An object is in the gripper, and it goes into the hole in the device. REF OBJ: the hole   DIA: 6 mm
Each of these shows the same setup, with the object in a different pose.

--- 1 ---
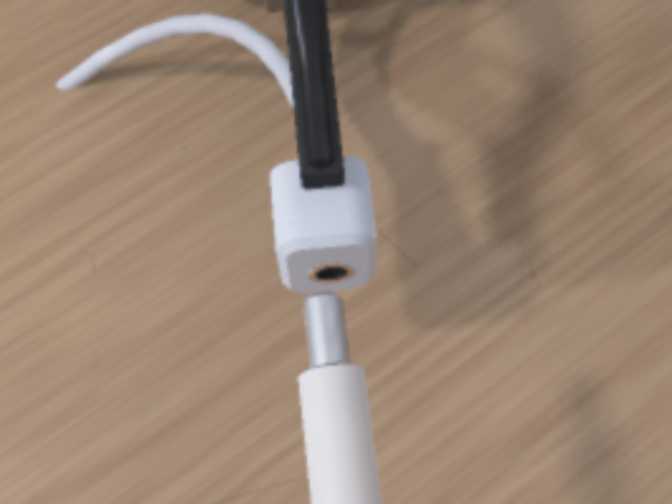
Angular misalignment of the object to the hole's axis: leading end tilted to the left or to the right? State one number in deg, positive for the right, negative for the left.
-1
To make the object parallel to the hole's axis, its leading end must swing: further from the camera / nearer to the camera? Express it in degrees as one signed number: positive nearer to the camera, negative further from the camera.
-2
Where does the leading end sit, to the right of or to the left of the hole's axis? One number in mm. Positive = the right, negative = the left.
-1.8
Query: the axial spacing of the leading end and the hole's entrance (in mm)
16.9 mm

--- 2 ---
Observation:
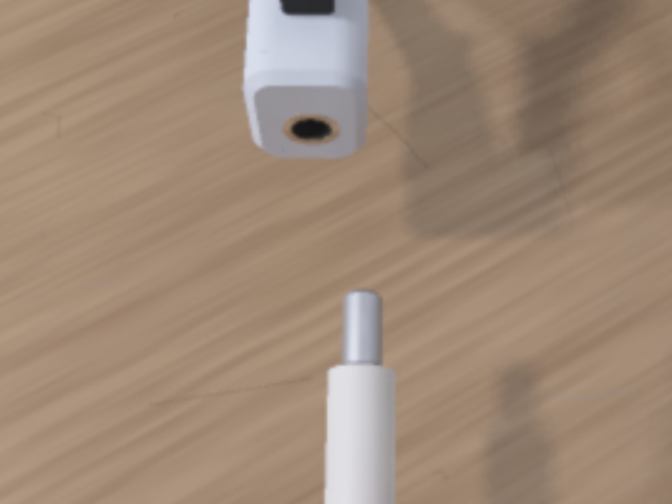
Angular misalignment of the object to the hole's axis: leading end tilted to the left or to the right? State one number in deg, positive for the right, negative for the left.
0
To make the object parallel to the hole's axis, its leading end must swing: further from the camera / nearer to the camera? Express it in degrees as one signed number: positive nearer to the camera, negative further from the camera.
-2
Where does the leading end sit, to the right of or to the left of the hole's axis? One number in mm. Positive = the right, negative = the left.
7.8
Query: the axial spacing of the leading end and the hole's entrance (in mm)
24.2 mm

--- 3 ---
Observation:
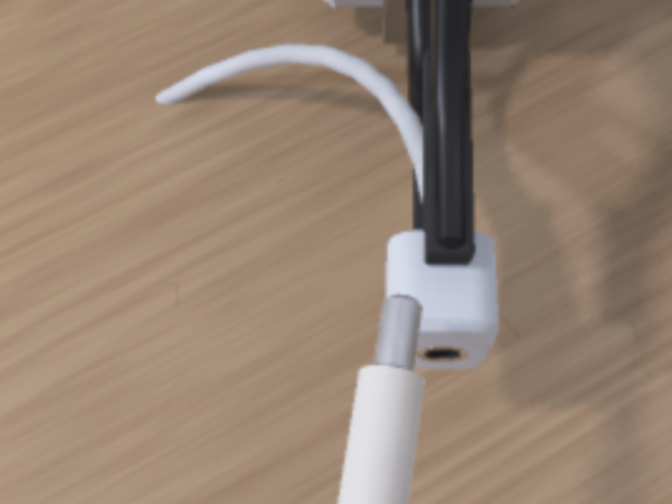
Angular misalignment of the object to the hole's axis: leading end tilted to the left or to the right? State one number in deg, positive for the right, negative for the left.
8
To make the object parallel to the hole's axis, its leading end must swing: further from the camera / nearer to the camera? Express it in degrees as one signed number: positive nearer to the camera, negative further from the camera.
1
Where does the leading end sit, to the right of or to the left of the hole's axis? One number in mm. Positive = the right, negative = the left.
-5.7
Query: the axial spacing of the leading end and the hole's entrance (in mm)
0.4 mm

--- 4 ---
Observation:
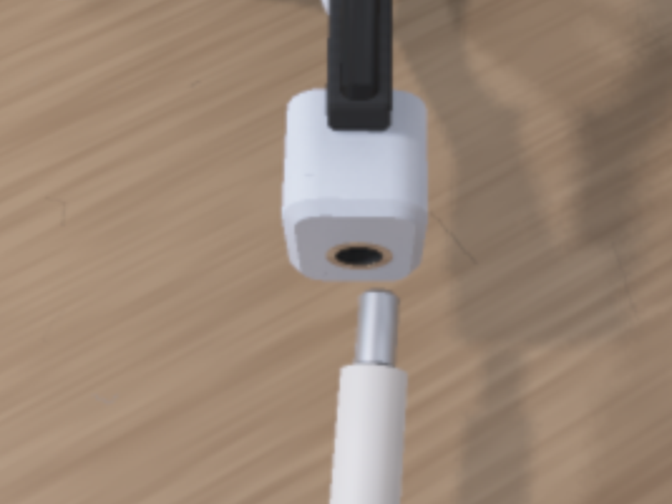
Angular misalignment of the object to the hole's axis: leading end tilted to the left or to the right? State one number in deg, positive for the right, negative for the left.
3
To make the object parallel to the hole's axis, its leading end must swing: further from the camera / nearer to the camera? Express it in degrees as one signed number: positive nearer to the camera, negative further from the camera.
-3
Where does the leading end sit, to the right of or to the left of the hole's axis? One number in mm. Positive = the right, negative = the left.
2.7
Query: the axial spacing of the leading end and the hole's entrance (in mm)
0.3 mm
